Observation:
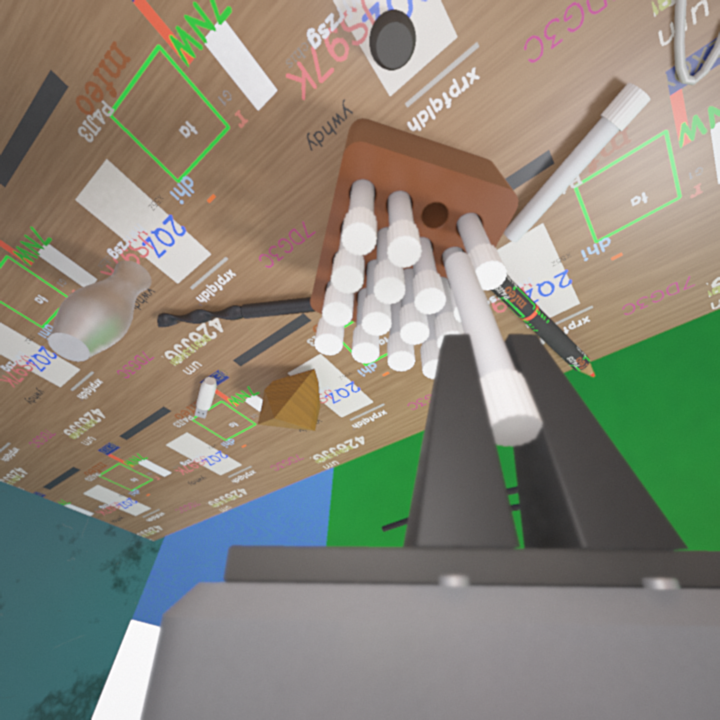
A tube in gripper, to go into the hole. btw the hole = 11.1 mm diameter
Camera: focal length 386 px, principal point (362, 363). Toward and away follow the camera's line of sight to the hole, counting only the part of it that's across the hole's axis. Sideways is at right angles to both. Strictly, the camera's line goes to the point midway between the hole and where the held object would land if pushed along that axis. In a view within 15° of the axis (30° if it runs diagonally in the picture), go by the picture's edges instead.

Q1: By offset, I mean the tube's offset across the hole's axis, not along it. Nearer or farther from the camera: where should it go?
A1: nearer
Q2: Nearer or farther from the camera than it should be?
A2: farther
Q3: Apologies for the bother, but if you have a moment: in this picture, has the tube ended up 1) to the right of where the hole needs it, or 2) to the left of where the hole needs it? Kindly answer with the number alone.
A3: 1
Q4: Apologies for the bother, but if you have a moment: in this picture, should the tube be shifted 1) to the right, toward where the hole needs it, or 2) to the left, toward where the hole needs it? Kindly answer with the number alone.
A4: 2
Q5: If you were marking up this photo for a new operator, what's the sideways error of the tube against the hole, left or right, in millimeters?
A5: Right, 3 mm
